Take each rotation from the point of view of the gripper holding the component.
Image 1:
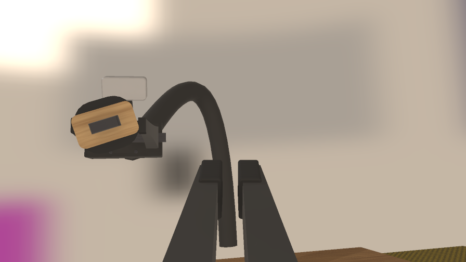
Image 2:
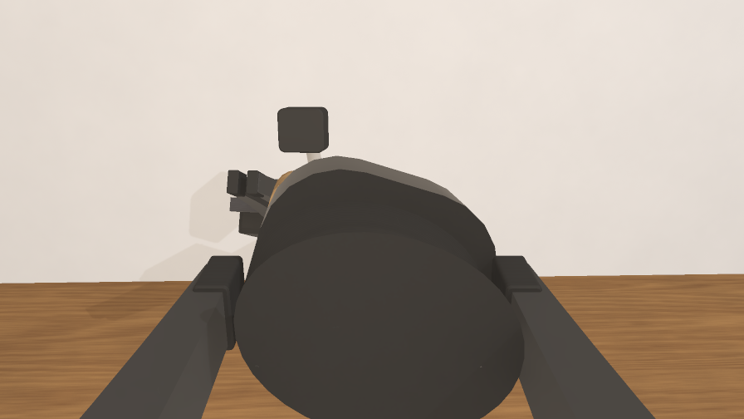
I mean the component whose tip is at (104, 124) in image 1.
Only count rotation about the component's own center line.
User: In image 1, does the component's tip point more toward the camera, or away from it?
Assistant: Toward
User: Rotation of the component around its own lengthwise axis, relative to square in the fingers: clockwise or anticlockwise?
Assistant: Clockwise
